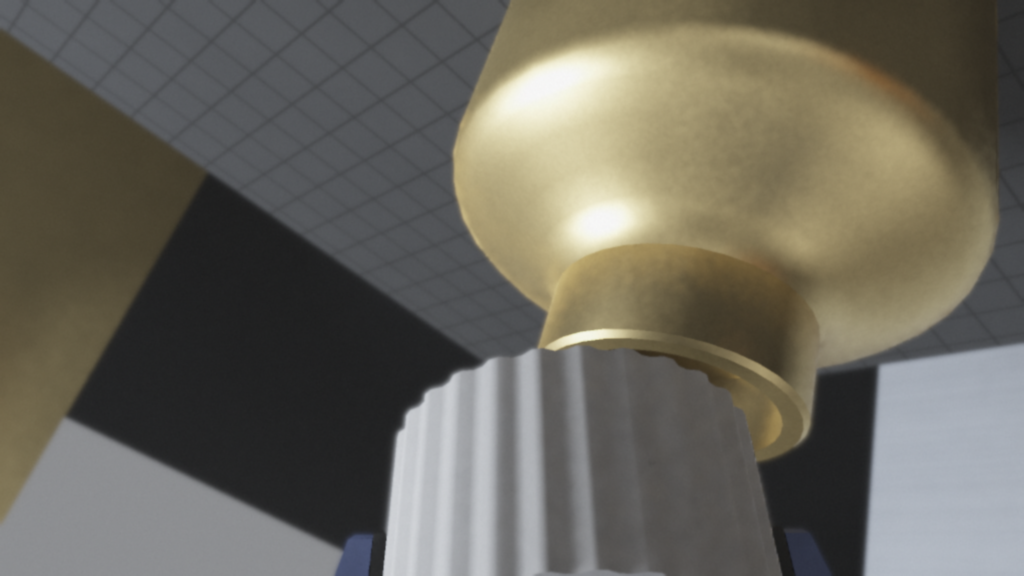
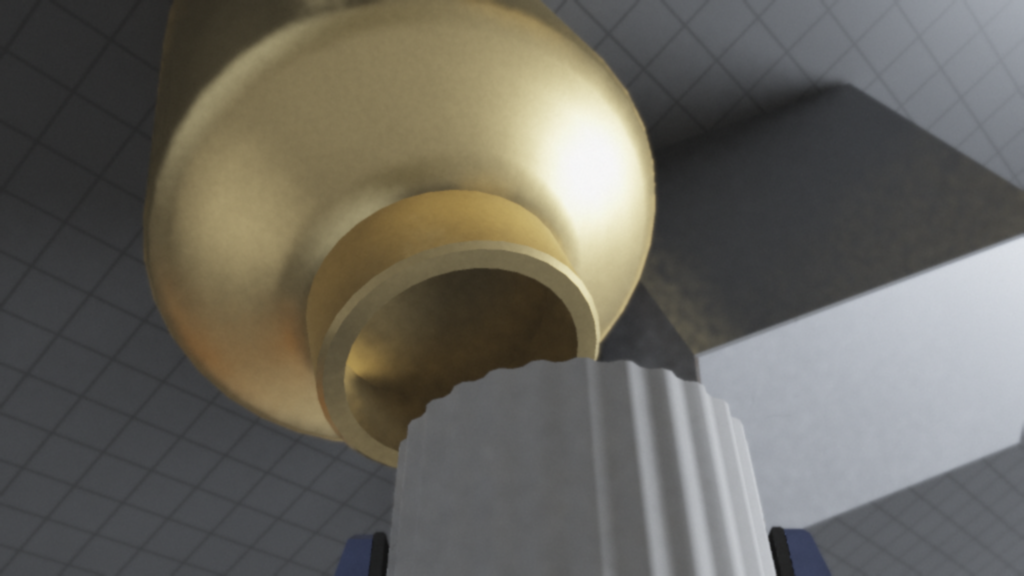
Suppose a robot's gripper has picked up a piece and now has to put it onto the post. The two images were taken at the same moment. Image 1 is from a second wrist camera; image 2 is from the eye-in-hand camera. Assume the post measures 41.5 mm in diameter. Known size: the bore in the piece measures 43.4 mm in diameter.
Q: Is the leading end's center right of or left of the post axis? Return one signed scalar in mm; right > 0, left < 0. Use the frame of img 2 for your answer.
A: 8.4
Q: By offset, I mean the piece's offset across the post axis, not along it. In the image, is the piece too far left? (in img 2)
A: No
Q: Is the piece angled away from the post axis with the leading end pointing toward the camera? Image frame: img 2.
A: Yes
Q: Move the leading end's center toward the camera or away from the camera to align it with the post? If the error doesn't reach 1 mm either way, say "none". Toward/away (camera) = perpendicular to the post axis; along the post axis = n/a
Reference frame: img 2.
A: Toward
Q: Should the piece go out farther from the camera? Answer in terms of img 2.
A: No
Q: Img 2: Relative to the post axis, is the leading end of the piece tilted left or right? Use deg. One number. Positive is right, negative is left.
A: 18
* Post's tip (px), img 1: (664, 407)
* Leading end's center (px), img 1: (571, 456)
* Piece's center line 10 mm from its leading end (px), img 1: (575, 524)
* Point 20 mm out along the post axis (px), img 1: (638, 536)
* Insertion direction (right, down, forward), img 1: [0.27, -0.82, 0.50]
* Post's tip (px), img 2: (465, 369)
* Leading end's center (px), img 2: (571, 465)
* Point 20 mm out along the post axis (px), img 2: (502, 469)
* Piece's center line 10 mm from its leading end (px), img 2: (575, 532)
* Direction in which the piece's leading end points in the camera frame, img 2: [0.00, -0.73, 0.69]
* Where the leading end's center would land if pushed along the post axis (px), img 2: (539, 398)
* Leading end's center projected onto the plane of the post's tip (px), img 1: (595, 364)
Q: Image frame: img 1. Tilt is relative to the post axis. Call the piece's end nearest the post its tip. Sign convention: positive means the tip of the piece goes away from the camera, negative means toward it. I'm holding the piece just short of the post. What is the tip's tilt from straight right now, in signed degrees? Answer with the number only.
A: 12
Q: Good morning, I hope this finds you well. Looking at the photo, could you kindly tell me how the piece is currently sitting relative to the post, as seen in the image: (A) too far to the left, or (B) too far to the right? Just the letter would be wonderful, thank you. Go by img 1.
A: A
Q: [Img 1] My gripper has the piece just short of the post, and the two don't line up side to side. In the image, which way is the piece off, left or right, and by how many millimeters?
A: Left, 11.2 mm
